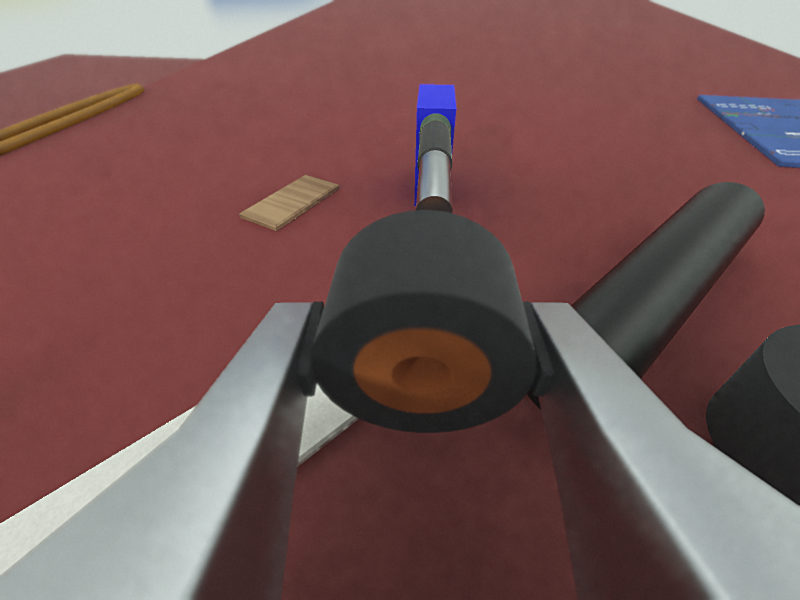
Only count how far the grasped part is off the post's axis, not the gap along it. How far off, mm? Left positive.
1.7 mm
